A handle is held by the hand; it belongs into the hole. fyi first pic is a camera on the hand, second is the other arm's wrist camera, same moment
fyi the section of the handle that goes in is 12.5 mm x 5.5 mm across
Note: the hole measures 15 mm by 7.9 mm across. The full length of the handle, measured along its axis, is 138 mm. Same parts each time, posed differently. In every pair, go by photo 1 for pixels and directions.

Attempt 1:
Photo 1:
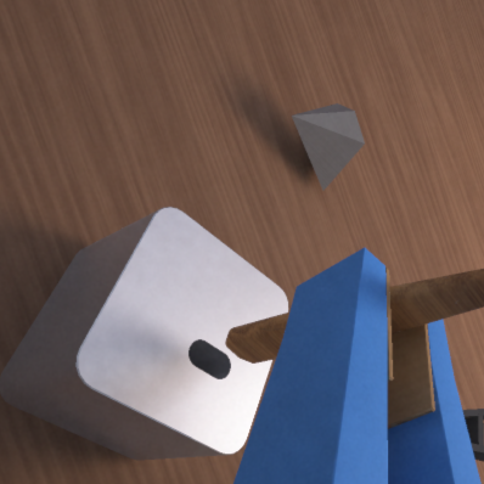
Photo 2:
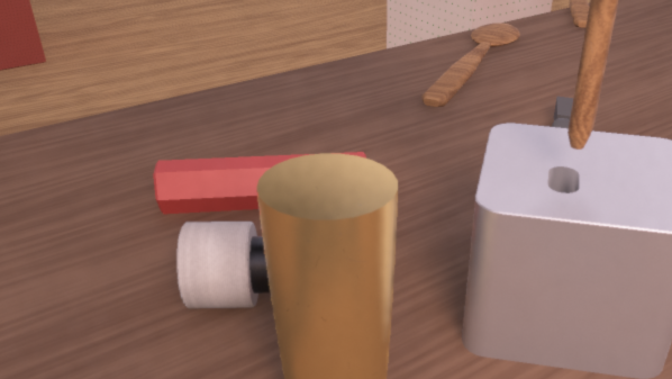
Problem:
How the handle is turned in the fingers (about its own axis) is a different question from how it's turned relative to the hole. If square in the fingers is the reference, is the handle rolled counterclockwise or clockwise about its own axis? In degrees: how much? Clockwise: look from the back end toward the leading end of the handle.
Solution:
9° clockwise

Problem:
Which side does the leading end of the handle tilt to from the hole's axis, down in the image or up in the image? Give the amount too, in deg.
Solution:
0°

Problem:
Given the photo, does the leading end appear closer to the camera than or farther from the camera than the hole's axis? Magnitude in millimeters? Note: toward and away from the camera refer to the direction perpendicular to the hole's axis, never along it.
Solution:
1 mm farther

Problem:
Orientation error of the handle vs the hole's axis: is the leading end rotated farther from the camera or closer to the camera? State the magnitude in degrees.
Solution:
1° farther

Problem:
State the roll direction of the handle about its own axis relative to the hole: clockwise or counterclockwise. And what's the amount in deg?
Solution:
9° clockwise

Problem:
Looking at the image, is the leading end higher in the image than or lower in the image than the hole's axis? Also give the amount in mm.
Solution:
2 mm higher
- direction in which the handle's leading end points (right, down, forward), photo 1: [-0.77, 0.25, 0.59]
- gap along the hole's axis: 10 mm

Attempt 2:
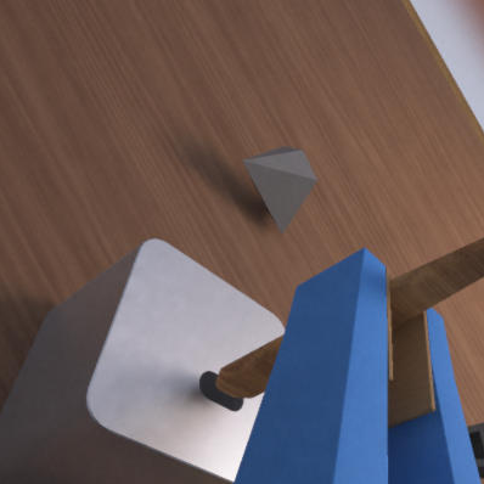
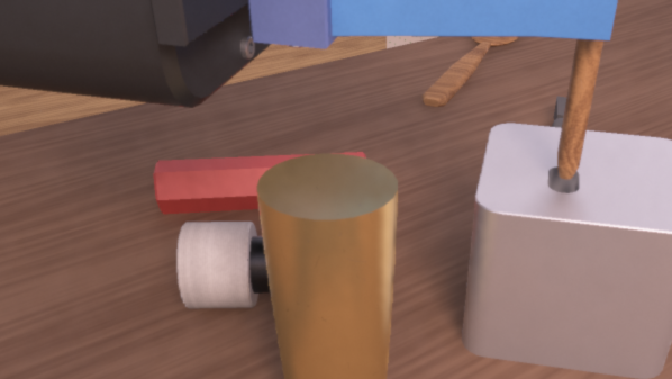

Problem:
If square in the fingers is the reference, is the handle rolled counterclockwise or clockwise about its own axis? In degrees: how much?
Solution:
2° counterclockwise

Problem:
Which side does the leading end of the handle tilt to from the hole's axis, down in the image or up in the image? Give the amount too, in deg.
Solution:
0°

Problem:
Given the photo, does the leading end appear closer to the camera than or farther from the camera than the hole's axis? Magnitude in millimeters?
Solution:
0 mm

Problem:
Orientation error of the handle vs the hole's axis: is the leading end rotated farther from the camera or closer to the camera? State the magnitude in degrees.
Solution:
0°

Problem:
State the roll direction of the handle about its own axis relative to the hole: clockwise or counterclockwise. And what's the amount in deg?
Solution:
0°

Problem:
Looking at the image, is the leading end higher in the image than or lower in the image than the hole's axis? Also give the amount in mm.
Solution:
0 mm
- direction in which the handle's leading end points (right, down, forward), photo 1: [-0.78, 0.45, 0.43]
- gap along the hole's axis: 2 mm
